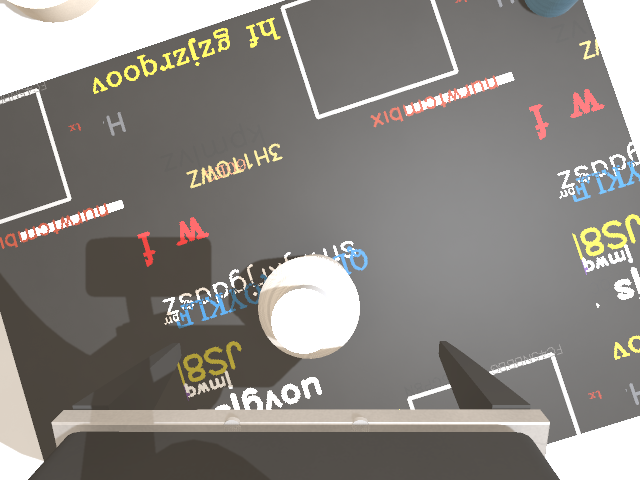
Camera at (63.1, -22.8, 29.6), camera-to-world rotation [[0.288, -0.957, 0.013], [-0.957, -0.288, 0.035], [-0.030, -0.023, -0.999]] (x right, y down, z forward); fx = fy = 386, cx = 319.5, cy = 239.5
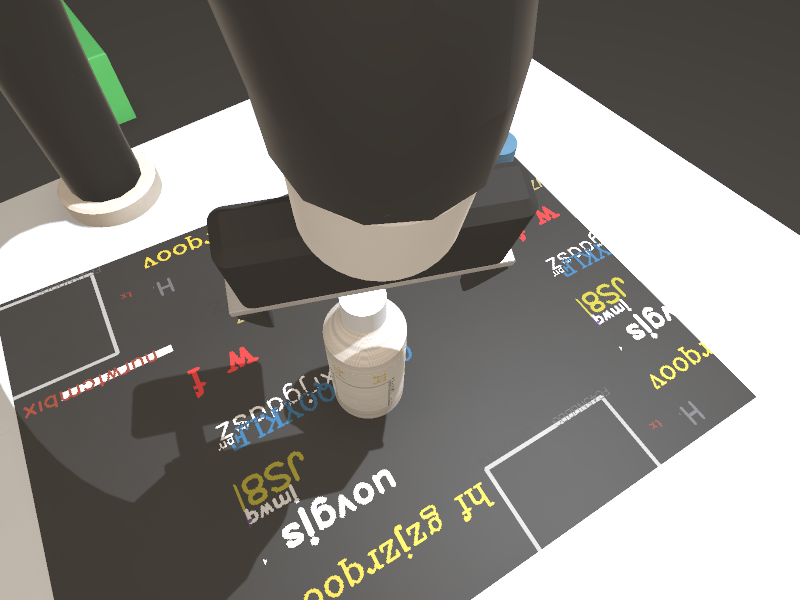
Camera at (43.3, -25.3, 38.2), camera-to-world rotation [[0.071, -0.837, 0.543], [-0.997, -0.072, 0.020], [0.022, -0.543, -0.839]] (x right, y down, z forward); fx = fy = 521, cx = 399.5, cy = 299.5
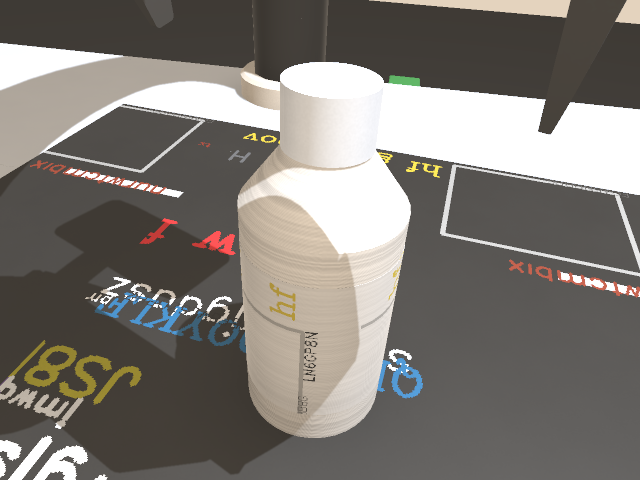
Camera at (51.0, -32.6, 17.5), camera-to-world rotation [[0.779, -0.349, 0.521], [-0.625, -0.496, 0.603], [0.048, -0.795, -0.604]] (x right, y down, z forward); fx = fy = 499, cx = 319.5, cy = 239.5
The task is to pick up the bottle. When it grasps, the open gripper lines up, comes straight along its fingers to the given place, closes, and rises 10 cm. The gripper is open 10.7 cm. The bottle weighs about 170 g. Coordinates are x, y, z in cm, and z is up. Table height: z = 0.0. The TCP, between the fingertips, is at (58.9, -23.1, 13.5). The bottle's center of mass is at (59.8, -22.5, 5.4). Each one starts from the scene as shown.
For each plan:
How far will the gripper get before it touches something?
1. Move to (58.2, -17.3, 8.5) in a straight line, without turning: About 5.2 cm
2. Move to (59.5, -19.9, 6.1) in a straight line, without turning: About 6.1 cm
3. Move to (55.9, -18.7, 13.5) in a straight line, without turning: All the way
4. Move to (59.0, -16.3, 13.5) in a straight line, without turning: All the way
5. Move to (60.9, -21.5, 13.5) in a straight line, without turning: All the way
